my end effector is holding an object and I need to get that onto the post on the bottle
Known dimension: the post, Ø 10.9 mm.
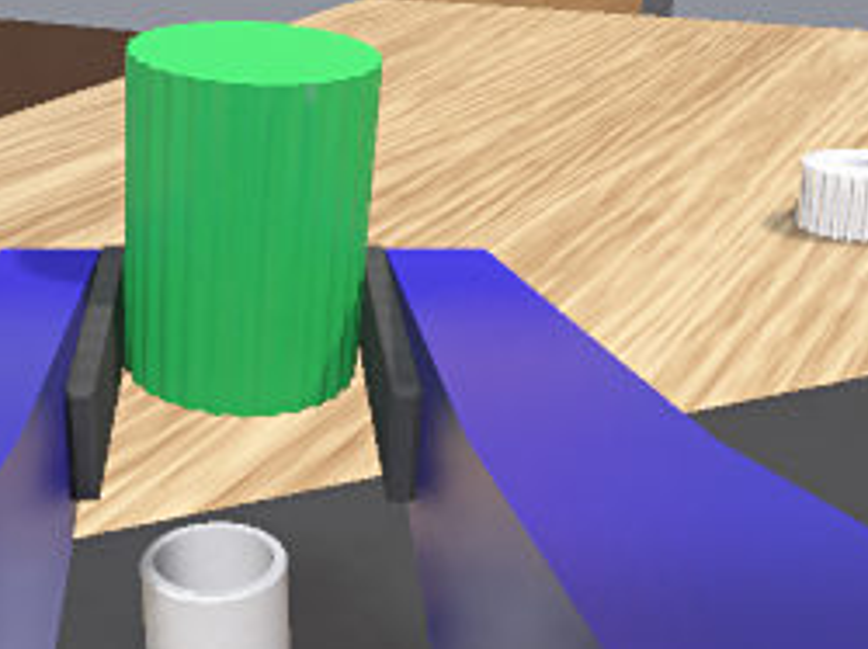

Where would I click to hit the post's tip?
(213, 558)
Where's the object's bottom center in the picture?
(240, 361)
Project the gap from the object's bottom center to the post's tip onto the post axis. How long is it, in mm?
15 mm
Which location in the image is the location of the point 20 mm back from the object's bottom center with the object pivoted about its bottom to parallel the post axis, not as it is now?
(228, 84)
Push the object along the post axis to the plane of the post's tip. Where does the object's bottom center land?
(247, 541)
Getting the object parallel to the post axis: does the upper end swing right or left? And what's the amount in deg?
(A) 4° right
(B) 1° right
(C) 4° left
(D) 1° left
C
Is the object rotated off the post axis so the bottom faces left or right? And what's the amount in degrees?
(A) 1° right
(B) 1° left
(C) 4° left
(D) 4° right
C
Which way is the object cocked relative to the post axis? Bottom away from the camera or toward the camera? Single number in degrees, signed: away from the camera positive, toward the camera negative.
+3
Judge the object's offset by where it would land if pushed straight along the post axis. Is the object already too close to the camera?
No
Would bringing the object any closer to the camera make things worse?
No
